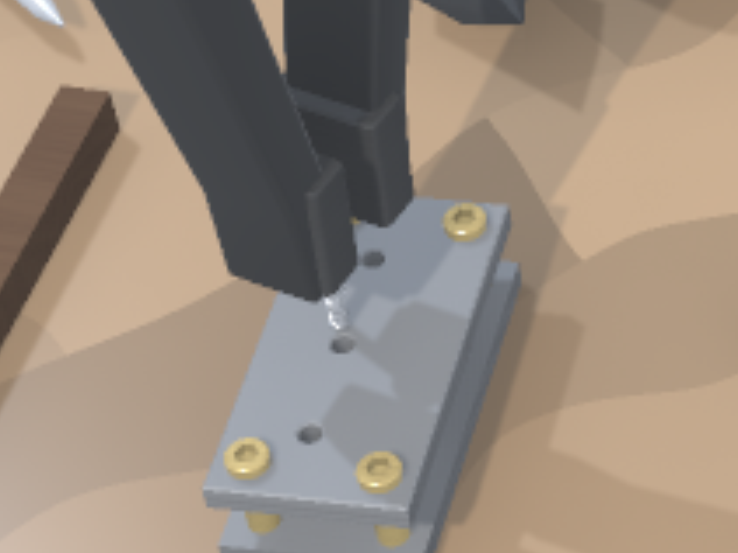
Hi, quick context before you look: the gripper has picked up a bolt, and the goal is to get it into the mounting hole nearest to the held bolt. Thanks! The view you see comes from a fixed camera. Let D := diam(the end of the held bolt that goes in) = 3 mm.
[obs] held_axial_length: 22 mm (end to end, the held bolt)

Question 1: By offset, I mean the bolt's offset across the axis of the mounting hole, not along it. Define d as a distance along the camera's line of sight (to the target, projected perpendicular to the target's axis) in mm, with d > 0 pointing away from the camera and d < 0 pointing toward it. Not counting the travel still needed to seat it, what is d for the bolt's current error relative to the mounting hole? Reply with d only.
3.3

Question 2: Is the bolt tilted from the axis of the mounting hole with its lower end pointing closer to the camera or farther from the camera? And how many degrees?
Unclear from this view: somewhere between 13° closer and 18° farther. A closer look or another angle would help.

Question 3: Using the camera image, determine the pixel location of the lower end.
[339, 322]

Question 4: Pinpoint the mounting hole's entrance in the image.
[342, 343]

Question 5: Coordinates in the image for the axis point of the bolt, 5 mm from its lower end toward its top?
[335, 299]

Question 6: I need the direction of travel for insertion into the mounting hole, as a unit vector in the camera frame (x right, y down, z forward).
[0.03, 0.70, 0.71]

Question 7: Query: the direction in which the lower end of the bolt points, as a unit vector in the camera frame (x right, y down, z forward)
[0.01, 0.74, 0.67]

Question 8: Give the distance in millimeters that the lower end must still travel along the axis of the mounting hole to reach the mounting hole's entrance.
1.1 mm
